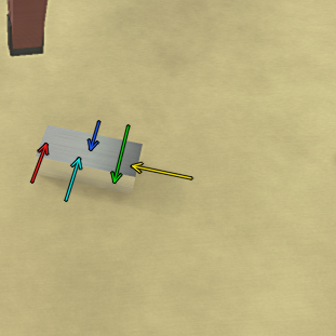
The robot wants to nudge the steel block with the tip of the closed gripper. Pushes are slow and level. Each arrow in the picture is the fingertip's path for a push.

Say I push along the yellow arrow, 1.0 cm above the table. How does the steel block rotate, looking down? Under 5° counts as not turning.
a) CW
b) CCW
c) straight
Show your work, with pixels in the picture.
The push goes from (191, 178) to (132, 166).
In the picture, it goes mostly left.
The center of mass is at (88, 158).
The push's line passes through the center of mass.
Pushing left, through the center of mass, slides it with almost no turn.
Answer: c
